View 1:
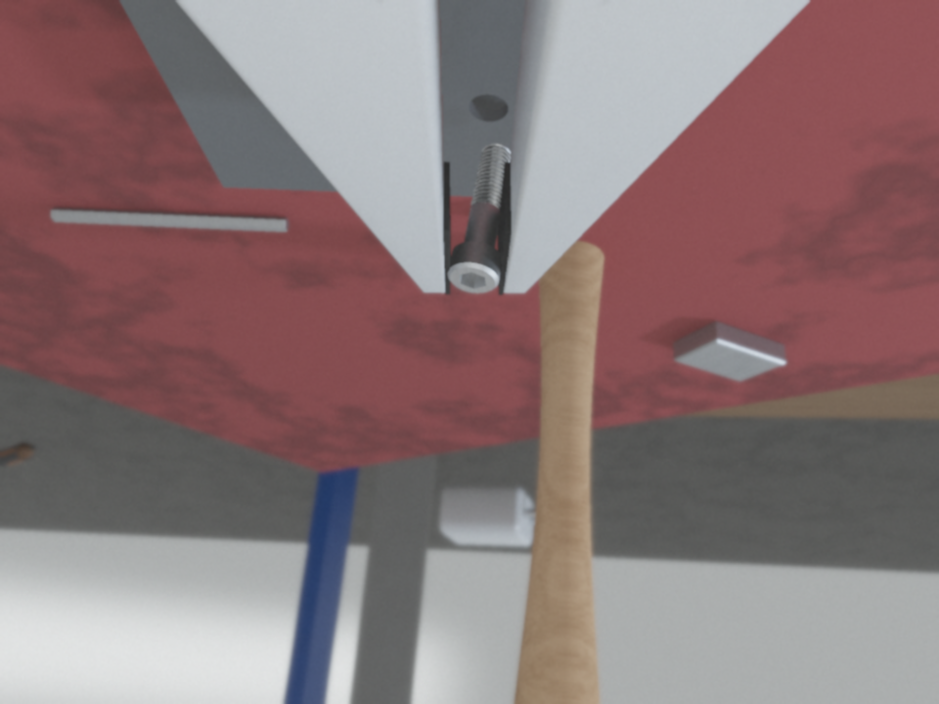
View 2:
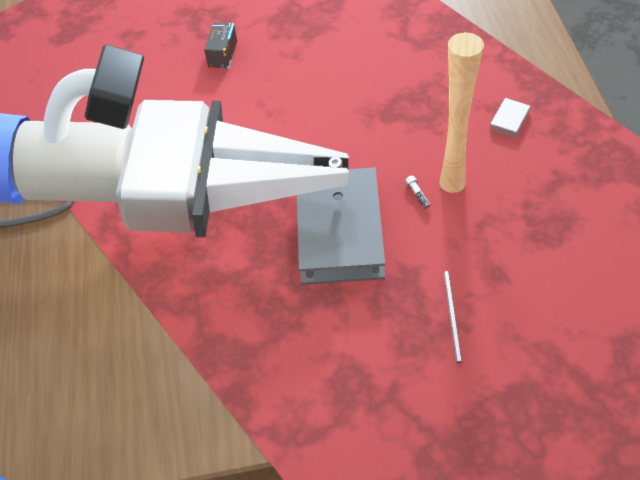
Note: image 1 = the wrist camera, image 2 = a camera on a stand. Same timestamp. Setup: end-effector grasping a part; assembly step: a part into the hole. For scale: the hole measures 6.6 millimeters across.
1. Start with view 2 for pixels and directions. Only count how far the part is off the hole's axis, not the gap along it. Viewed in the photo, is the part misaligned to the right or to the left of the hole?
Right
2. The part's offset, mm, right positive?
1.9 mm
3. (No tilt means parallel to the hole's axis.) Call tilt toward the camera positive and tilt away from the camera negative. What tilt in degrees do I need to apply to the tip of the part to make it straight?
+4.4°
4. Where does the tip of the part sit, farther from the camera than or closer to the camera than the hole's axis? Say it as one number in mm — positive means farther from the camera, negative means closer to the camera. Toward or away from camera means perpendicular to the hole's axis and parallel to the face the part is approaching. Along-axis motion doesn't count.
1.8
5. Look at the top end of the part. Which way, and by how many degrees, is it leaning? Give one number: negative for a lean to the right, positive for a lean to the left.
+4.7°
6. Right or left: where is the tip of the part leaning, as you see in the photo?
right
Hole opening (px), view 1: (488, 108)
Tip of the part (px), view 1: (496, 153)
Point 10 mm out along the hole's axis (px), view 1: (484, 157)
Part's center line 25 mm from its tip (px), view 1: (472, 279)
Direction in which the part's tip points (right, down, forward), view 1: [0.16, -0.87, 0.47]
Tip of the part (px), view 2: (340, 185)
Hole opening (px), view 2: (337, 195)
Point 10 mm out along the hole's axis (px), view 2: (337, 185)
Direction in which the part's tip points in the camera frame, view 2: [0.14, 0.52, 0.85]
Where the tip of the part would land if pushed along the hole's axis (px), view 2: (340, 193)
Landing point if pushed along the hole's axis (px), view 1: (499, 116)
